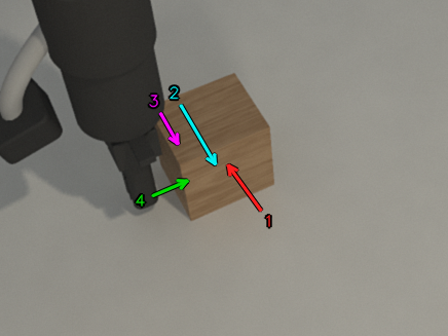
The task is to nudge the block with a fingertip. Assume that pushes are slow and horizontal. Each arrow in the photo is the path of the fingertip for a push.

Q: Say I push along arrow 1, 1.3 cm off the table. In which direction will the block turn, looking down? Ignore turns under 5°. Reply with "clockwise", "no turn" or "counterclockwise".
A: counterclockwise
